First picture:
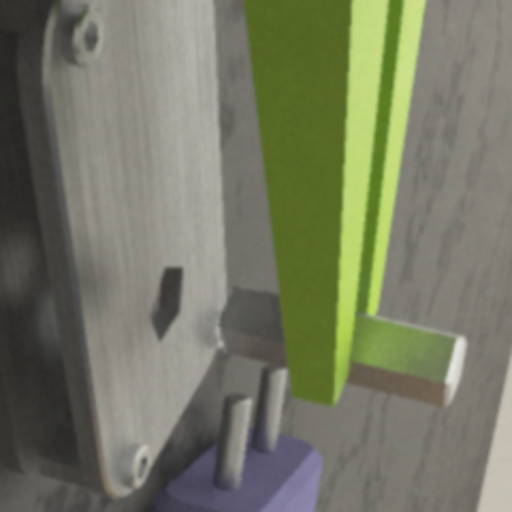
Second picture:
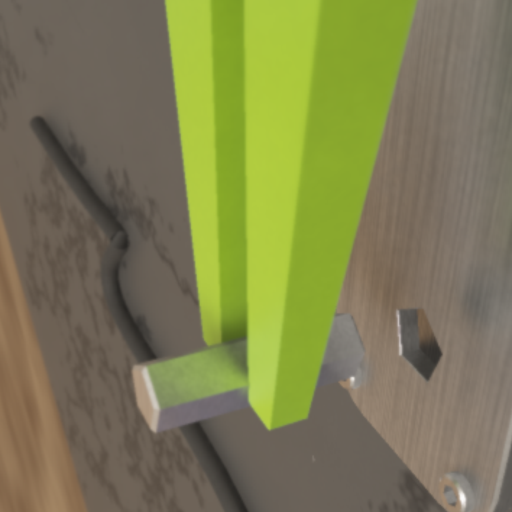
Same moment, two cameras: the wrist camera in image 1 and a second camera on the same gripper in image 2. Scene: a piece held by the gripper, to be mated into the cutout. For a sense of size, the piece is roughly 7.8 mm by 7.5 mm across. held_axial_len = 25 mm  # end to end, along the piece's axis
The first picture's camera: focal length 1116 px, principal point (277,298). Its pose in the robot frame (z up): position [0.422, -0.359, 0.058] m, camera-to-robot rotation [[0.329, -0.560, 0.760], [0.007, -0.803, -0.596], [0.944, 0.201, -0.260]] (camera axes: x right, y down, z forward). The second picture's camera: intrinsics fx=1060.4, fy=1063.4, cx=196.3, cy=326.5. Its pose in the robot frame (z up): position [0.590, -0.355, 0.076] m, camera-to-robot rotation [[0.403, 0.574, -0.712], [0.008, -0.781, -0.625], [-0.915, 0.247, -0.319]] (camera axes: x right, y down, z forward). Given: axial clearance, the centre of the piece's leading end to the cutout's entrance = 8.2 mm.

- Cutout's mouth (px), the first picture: (168,301)
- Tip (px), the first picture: (230,315)
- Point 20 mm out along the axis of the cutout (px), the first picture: (338,339)
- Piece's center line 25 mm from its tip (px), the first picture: (455,369)
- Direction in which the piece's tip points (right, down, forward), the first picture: [-0.94, -0.22, 0.28]
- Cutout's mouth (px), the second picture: (417,342)
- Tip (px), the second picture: (350,340)
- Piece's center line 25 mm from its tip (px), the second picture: (145,396)
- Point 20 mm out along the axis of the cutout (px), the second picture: (264,387)
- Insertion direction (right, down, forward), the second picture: [0.92, -0.25, 0.32]
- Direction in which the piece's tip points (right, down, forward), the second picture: [0.93, -0.23, 0.30]
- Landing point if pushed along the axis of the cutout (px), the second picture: (411,323)
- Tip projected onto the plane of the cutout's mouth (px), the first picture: (161,299)
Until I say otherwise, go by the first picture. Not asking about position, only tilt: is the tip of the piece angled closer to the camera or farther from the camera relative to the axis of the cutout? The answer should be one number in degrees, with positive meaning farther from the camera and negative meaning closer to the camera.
+1
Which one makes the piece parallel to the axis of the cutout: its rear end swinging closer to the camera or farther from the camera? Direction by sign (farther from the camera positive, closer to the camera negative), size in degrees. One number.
+1
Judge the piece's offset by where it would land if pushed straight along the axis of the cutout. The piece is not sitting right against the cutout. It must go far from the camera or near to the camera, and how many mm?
Far from the camera, by 2.3 mm.
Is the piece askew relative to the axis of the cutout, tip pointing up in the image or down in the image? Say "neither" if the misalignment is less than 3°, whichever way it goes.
neither
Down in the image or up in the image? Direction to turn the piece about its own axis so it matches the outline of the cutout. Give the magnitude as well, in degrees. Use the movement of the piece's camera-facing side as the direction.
Down, 1°
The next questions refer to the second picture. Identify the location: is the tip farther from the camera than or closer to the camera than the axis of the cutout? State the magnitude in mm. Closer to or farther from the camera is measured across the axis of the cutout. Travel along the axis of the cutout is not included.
Farther, 0.2 mm
